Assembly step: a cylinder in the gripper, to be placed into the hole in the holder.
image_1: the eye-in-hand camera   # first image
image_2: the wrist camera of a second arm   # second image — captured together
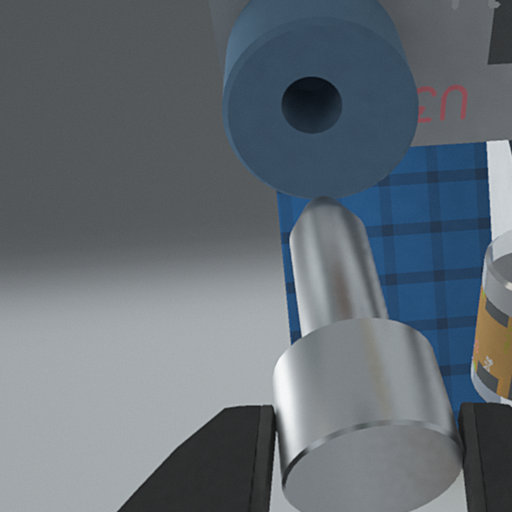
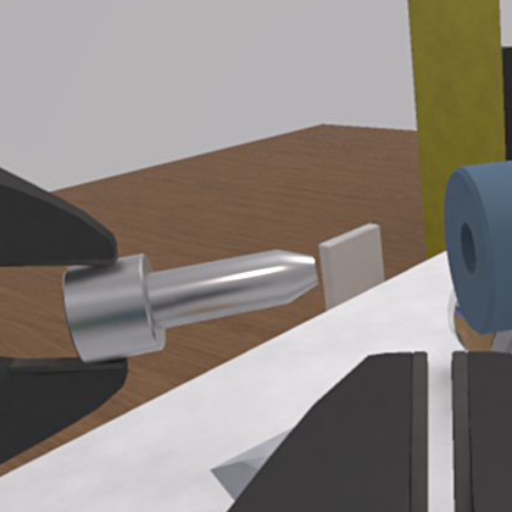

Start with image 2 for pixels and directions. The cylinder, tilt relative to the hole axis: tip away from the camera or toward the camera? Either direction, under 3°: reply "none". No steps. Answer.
none
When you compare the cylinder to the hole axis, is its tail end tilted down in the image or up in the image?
Down
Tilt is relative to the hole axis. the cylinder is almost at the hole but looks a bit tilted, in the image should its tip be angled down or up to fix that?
its tip should be angled down.
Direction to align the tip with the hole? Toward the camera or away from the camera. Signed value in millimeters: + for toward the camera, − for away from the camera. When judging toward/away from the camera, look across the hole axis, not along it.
0.0
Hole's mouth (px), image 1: [312, 106]
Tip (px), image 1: [323, 212]
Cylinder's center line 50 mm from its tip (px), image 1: [363, 415]
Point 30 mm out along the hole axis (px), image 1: [319, 175]
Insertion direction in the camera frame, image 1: [-0.12, -0.72, 0.68]
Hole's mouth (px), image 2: [468, 248]
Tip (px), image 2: [315, 270]
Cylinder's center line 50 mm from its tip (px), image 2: [121, 307]
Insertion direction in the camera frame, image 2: [0.96, -0.14, 0.23]
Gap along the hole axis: 43.1 mm
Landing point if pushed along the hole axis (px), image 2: [468, 248]
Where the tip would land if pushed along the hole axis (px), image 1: [311, 105]
